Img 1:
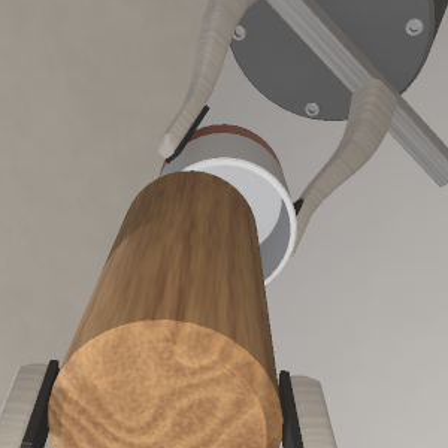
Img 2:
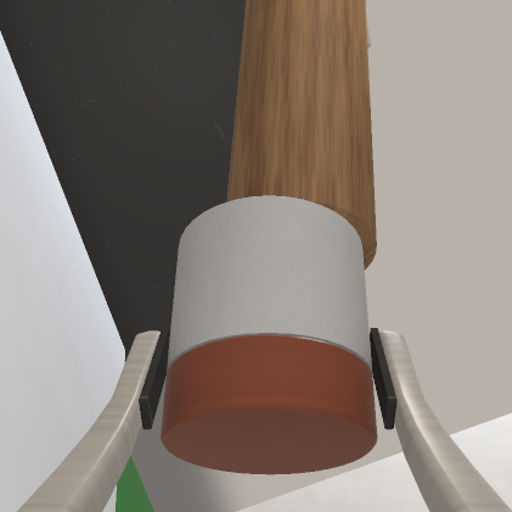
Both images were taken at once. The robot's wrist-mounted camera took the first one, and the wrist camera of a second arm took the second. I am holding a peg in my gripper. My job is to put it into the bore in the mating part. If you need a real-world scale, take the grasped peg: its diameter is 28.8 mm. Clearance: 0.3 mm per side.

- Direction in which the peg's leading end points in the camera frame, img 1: [0.07, -0.46, 0.89]
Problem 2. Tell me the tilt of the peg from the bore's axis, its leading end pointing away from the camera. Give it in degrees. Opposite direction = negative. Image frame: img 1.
2.1
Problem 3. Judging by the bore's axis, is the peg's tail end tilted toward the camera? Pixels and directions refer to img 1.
Yes
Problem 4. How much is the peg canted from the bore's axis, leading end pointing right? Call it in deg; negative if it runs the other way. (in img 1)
0.8
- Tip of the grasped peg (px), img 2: (299, 259)
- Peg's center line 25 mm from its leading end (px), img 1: (184, 275)
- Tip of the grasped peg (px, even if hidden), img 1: (190, 235)
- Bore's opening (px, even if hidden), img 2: (270, 255)
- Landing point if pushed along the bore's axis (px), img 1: (190, 232)
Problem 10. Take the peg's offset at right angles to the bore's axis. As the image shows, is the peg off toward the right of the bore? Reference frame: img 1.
No
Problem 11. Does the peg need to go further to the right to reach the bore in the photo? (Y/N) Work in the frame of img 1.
Y
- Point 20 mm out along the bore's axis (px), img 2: (271, 169)
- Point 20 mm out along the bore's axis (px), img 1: (223, 266)
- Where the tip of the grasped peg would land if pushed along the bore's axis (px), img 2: (299, 269)
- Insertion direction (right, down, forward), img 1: [0.06, -0.49, 0.87]
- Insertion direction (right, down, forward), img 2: [0.00, 0.88, -0.48]
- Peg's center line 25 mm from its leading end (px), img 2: (301, 157)
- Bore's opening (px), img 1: (222, 233)
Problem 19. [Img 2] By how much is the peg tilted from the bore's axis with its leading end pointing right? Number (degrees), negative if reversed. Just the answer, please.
-2.1
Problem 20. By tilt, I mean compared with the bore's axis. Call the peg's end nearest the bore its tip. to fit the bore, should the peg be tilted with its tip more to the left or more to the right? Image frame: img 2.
right
